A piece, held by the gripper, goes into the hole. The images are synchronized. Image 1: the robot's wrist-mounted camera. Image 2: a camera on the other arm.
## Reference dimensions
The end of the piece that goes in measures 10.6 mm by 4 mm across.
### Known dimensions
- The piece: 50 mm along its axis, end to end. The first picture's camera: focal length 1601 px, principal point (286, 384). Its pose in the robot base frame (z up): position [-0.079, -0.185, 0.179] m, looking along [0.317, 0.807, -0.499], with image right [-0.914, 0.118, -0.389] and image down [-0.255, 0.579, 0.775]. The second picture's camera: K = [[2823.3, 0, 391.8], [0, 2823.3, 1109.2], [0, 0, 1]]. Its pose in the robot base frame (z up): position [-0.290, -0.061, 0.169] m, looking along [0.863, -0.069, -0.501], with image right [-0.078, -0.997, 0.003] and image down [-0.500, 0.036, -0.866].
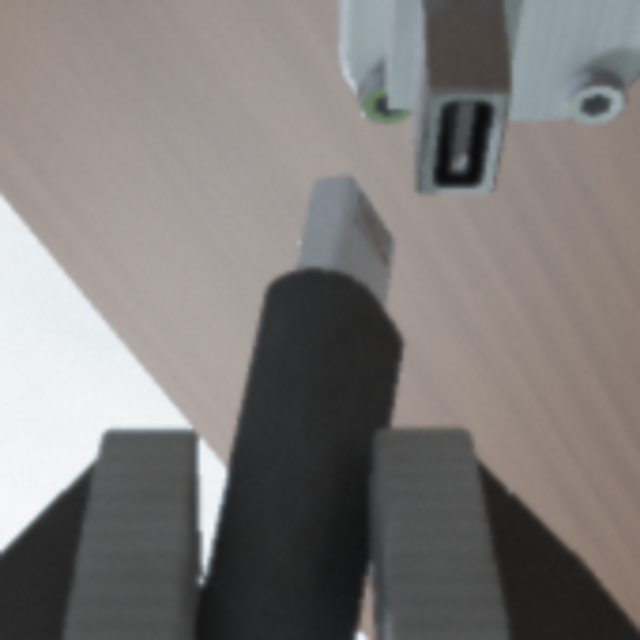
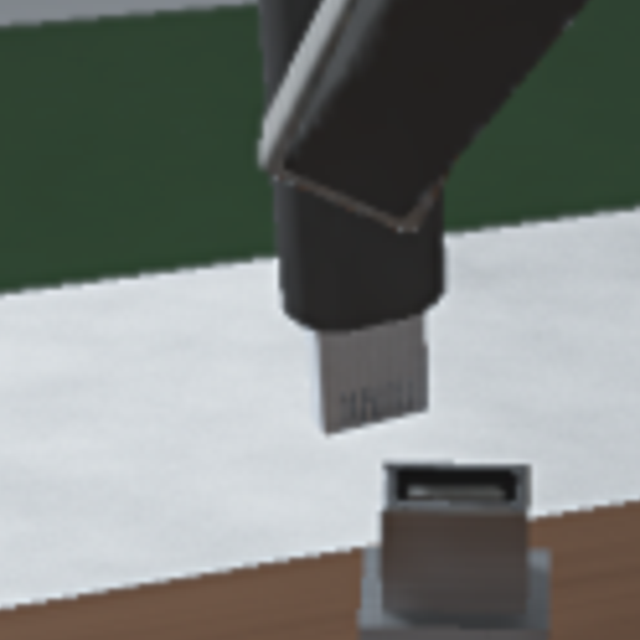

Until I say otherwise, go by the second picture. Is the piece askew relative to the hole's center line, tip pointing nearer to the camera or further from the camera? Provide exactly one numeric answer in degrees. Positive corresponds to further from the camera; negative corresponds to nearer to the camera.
-10
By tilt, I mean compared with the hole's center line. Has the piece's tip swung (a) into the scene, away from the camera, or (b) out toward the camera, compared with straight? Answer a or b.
b
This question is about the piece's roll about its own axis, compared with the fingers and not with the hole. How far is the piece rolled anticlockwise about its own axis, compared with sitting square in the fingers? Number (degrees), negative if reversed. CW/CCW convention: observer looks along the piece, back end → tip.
+26
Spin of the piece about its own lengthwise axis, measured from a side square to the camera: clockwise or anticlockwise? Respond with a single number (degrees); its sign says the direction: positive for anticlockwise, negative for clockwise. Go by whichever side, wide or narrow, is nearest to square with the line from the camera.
+21
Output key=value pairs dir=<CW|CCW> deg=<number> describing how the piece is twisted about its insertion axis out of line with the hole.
dir=CCW deg=26
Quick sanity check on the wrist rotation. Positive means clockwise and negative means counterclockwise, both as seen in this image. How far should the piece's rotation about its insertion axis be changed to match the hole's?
26°
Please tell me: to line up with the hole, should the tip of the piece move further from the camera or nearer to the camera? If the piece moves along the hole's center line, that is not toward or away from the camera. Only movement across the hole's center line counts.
Nearer
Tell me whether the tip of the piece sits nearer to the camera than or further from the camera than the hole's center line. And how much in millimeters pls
Further, 9.1 mm
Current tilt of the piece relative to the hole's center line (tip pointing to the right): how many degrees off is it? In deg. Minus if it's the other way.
+1
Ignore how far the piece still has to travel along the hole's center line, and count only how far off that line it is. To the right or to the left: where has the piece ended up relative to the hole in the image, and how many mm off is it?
To the left, 7.6 mm
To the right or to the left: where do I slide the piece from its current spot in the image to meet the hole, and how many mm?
To the right, 7.6 mm
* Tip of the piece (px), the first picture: (355, 211)
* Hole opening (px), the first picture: (462, 145)
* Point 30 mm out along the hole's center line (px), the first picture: (486, 453)
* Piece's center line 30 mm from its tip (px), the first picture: (299, 513)
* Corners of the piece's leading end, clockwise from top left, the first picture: (310, 178), (352, 171), (399, 244), (358, 250)
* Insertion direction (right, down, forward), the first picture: [0.00, -0.84, 0.54]
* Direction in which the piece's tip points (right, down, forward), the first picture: [0.17, -0.85, 0.50]
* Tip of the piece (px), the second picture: (370, 415)
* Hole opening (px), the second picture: (455, 485)
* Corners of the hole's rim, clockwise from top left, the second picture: (395, 468), (517, 470), (516, 503), (393, 501)
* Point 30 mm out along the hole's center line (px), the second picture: (456, 196)
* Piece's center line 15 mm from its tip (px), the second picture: (362, 261)
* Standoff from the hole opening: 0.6 mm
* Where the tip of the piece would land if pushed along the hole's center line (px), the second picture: (370, 420)
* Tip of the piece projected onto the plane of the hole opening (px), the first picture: (355, 206)
